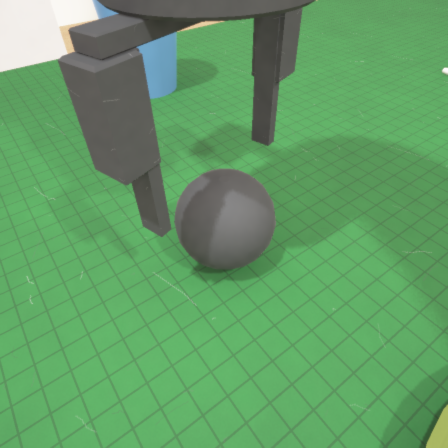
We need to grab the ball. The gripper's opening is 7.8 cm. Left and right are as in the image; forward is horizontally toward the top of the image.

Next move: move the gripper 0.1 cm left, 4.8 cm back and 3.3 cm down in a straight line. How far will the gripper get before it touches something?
About 2.5 cm
